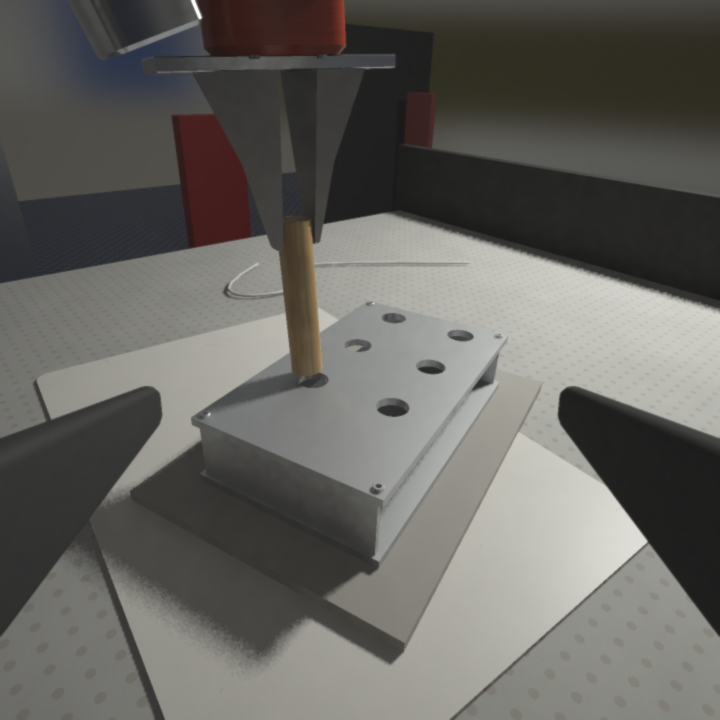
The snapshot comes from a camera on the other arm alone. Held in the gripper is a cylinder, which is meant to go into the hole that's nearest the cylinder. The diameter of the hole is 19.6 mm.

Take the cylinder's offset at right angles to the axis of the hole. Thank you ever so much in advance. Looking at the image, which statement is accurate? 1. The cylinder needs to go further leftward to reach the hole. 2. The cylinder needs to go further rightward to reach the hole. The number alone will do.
2
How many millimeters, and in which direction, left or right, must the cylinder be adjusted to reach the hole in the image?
3.5 mm, right
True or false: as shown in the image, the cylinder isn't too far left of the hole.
False
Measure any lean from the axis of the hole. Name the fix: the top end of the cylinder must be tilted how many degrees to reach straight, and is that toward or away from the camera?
1.5 degrees toward the camera
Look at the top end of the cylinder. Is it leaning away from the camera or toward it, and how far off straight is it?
Away from the camera, 1.5 degrees
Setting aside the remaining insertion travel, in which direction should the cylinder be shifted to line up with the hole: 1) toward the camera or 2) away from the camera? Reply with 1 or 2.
1
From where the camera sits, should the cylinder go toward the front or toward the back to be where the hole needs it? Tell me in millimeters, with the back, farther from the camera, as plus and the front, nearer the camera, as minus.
-4.4 mm
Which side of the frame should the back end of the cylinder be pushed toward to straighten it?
Right
